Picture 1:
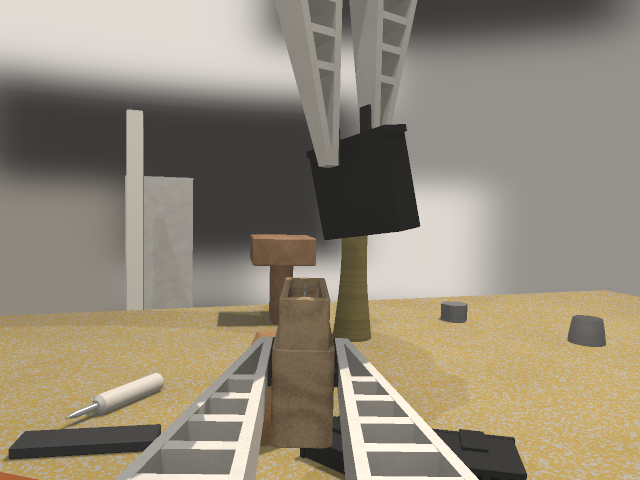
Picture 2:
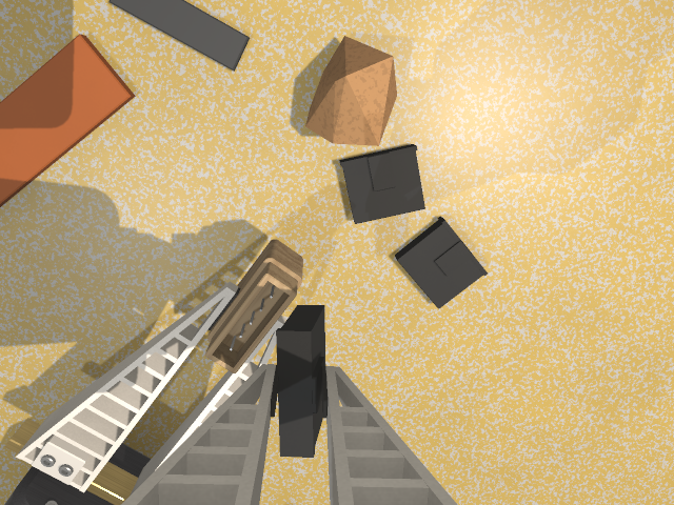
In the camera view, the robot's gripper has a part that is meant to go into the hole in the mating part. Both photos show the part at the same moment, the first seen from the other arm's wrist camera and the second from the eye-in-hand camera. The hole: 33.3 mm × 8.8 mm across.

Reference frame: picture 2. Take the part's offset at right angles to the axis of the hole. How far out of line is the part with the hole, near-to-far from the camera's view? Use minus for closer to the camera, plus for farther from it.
+0.7 mm
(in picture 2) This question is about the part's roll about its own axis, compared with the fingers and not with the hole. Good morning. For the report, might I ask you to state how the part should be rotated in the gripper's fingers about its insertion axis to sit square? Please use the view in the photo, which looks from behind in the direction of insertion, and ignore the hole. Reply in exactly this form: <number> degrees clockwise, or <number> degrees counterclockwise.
4 degrees clockwise
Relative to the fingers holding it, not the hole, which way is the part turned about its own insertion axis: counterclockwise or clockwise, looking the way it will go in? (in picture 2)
Counterclockwise
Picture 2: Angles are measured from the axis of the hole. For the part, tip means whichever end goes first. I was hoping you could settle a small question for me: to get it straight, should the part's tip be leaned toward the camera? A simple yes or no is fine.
Yes
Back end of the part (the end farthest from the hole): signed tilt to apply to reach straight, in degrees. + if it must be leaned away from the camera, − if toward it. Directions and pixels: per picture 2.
7°
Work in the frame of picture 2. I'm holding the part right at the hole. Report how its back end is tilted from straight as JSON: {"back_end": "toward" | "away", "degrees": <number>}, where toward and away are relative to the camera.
{"back_end": "toward", "degrees": 7}
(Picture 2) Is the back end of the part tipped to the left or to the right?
left
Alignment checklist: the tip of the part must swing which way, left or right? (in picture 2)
left
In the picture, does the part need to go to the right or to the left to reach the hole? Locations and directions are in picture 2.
It needs to go to the left.
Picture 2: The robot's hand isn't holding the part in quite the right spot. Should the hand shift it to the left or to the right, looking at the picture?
It should shift it to the left.
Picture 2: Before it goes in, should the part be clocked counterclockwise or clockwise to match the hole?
clockwise
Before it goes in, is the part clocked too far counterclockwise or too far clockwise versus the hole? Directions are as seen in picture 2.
counterclockwise
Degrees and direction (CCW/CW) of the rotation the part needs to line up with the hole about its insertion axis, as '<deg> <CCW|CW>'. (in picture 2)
38 CW
